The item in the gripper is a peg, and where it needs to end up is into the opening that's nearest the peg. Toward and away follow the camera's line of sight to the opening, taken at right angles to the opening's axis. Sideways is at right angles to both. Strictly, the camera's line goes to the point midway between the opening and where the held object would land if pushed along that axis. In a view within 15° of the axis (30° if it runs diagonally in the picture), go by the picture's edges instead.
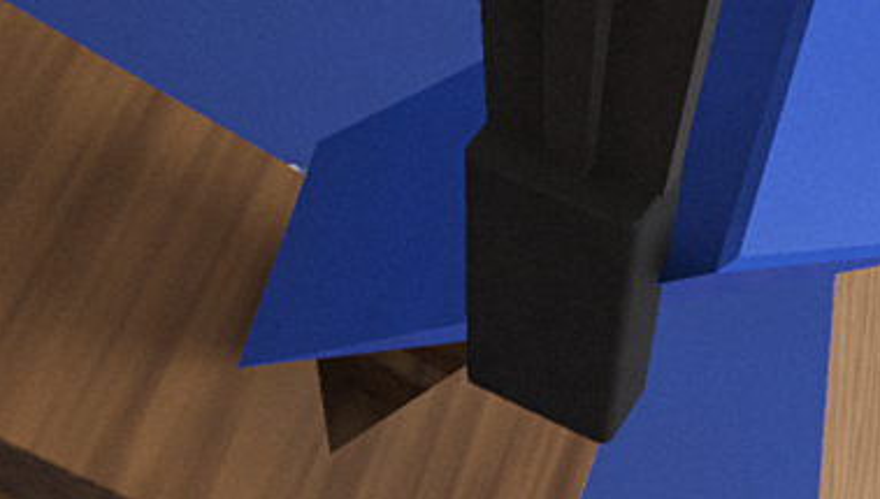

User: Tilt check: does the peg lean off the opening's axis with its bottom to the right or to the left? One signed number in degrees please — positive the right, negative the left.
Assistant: -15

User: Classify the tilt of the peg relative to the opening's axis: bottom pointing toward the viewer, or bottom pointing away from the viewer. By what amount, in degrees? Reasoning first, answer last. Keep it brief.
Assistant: Bottom at [336, 285]
50 mm back along its center line: [478, 245]
If it were straight, that would be at [443, 147]
The difference has a component of 39.6 px toward the viewer
At about 5.46 px/mm, that's 39.6 / 5.46 = 7.3 mm
Its top leans asin(7.3 / 50) = 8° that way, so its bottom points away from the viewer
Answer: 8° away

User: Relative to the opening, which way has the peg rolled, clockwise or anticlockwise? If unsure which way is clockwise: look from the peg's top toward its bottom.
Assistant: Clockwise
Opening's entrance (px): [380, 336]
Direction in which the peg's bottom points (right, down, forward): [-0.58, -0.04, 0.82]
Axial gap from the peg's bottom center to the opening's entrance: 6.4 mm
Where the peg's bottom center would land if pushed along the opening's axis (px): [325, 300]
